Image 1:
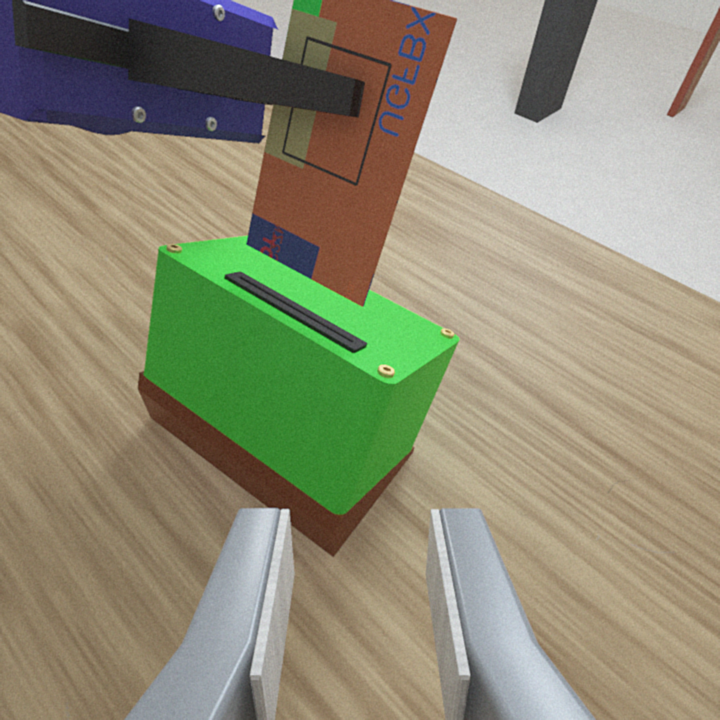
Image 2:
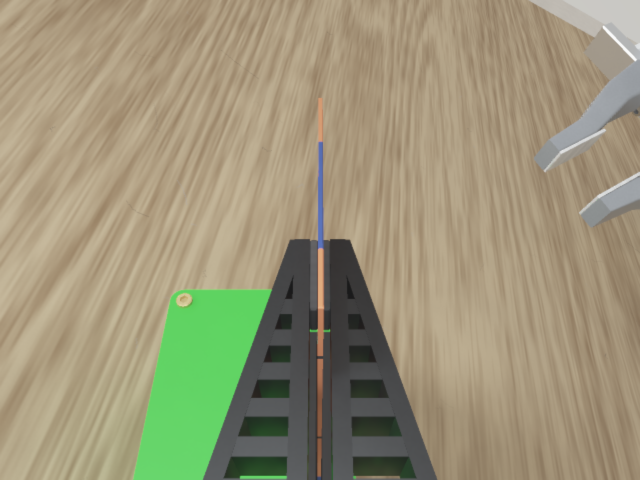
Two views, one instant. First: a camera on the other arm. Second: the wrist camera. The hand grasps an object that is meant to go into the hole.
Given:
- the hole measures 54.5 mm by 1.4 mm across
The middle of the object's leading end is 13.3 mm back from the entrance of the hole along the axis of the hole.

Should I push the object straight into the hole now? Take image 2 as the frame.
Yes. It's lined up and straight, so guide it straight in.
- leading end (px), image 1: (301, 274)
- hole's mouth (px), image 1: (293, 307)
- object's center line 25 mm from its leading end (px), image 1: (319, 206)
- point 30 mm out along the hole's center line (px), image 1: (313, 230)
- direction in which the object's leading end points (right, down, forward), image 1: [-0.28, 0.84, 0.47]
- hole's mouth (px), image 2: (319, 417)
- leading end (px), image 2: (319, 397)
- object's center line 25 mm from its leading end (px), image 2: (319, 354)
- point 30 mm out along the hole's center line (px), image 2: (318, 369)
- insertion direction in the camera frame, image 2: [0.00, 0.66, 0.75]
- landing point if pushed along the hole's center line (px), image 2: (319, 417)
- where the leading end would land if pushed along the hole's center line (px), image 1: (293, 307)
